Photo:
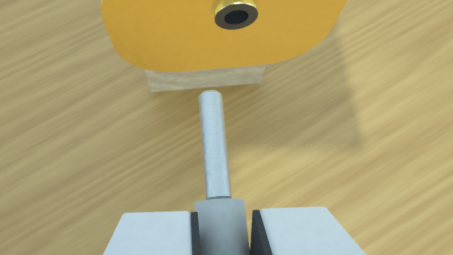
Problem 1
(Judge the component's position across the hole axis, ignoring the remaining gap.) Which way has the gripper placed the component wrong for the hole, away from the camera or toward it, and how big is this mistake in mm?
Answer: Away from the camera, 2 mm.
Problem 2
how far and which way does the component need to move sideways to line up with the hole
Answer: 6 mm right
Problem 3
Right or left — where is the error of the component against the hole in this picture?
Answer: Left
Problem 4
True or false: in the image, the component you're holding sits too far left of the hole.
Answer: True
